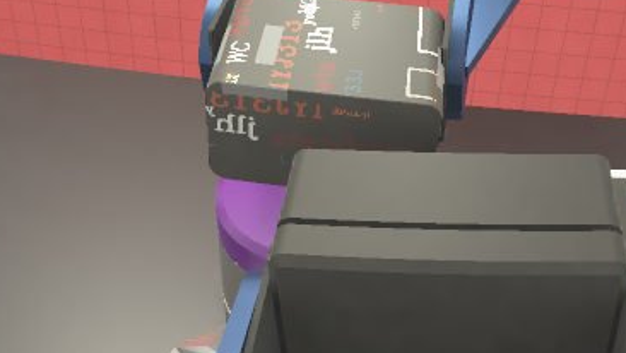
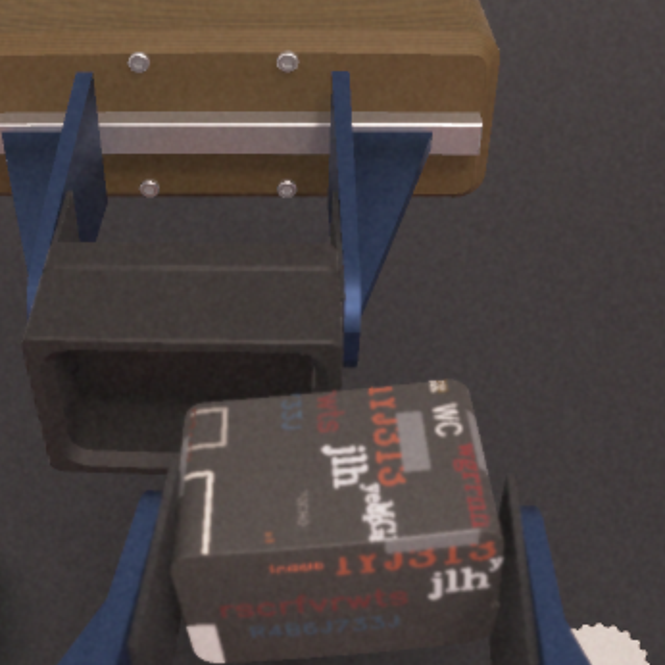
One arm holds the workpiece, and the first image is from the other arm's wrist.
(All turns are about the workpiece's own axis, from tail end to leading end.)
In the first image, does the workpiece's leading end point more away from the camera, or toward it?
Toward
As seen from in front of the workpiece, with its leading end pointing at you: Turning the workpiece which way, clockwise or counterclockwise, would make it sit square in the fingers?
Counterclockwise
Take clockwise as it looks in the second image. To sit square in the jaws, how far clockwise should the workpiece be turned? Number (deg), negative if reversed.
6
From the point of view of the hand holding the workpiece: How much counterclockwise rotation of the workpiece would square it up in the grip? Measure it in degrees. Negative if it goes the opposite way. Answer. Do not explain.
-6
